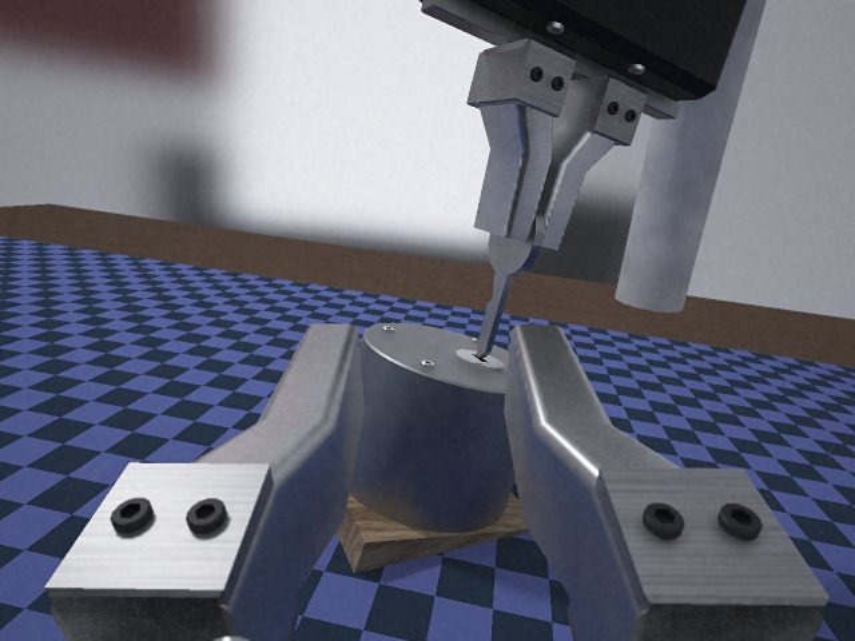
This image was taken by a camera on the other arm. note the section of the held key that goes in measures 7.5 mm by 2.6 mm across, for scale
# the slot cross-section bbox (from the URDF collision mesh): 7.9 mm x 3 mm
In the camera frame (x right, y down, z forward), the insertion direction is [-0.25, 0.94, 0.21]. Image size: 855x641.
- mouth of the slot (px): (480, 358)
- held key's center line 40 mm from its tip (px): (511, 250)
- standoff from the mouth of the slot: 1.4 mm
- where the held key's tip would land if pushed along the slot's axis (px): (479, 360)
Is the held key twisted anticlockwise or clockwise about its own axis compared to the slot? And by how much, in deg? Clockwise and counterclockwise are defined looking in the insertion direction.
Unclear from this view: somewhere between 27 deg clockwise and 4 deg anticlockwise. I'd look again from closer, or from another side.
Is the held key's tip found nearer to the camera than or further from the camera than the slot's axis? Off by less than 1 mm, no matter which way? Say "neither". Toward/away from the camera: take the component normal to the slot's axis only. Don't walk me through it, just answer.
nearer
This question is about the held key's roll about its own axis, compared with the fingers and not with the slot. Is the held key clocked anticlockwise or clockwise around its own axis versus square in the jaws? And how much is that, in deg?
Hard to tell from this view: somewhere between 19 deg clockwise and 12 deg anticlockwise. A closer look or another angle would help.
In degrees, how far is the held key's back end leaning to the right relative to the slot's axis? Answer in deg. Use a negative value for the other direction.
0
